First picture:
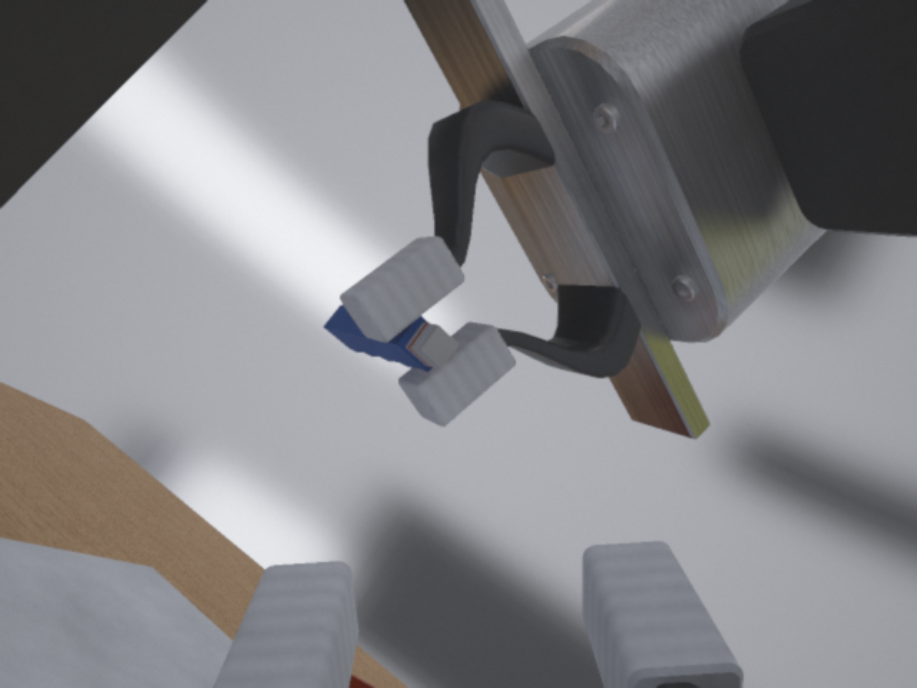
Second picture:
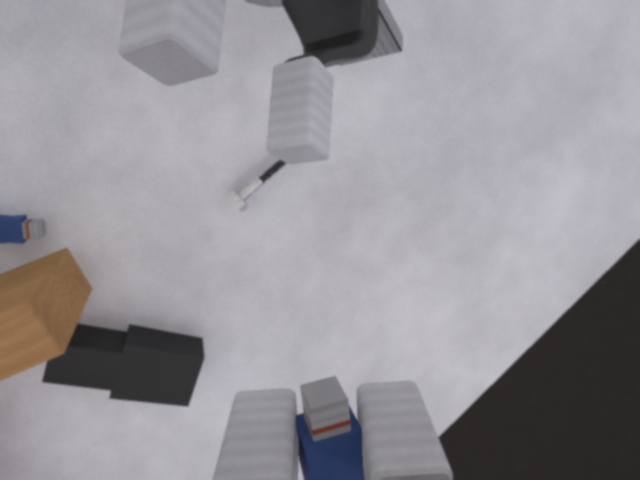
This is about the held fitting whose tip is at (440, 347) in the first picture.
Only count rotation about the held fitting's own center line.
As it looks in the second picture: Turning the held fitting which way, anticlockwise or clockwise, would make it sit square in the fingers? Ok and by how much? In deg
clockwise, 15°
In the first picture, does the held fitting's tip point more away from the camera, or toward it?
toward
